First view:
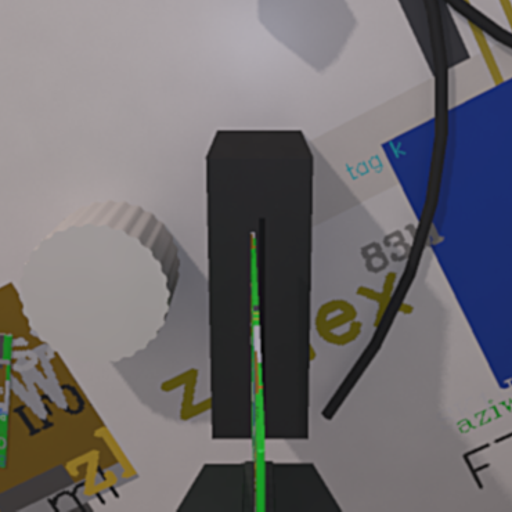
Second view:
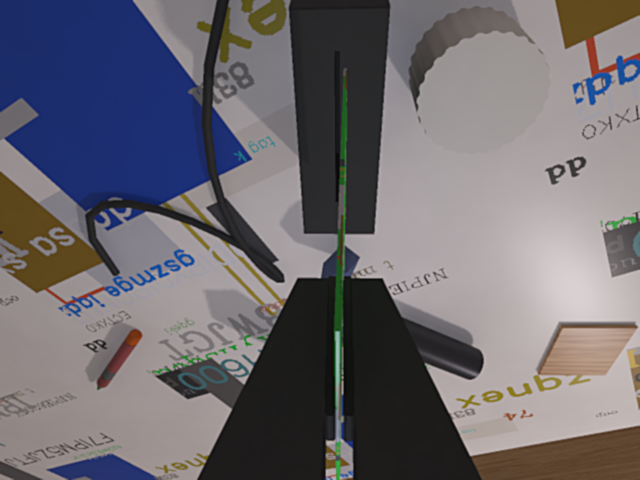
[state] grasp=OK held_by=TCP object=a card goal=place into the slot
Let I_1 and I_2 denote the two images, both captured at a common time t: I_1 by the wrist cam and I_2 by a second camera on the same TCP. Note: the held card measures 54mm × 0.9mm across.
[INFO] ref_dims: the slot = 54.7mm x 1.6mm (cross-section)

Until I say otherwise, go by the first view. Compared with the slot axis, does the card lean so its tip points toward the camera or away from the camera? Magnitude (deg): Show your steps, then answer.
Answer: If it were straight, the card would be seen about 27° from end-on
It's seen about 26° from end-on
Its back end leans 27 - 26 = 1° toward the camera, so its tip points away from the camera
So: away, 1°

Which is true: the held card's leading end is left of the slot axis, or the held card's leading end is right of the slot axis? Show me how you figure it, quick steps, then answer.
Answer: Tip at (253, 333), slot at (261, 314)
Gap along the axis ≈ 11.4 mm
Pushed straight in, it lands at (253, 314)
Its miss has a component of 8.4 px left
Scale that way ≈ 3.66 px/mm
Offset = 8.4 / 3.66 = 2.3 mm
So: left

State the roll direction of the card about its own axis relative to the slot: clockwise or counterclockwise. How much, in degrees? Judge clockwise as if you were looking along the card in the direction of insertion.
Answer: 0°
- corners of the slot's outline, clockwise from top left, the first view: (258, 220), (264, 220), (264, 401), (259, 401)
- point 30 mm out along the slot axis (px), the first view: (262, 371)
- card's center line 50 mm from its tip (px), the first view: (256, 458)
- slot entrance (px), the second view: (337, 135)
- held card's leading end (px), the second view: (344, 153)
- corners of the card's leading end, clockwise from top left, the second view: (343, 73), (347, 73), (345, 217), (342, 217)
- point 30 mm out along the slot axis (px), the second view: (336, 189)
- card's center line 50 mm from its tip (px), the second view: (341, 271)
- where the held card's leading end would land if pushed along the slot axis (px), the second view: (344, 135)

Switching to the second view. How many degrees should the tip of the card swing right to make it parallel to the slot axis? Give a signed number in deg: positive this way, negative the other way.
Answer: -1
